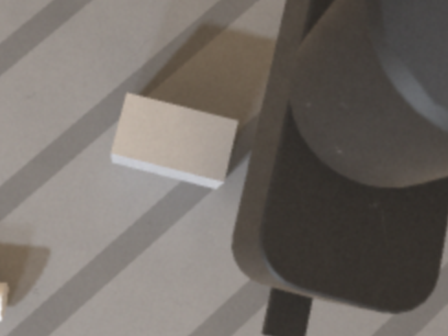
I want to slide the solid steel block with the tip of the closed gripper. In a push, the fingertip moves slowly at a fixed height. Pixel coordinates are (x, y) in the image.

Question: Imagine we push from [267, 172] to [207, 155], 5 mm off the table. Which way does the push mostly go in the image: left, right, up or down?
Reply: left

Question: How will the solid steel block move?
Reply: It slides along with almost no turn.
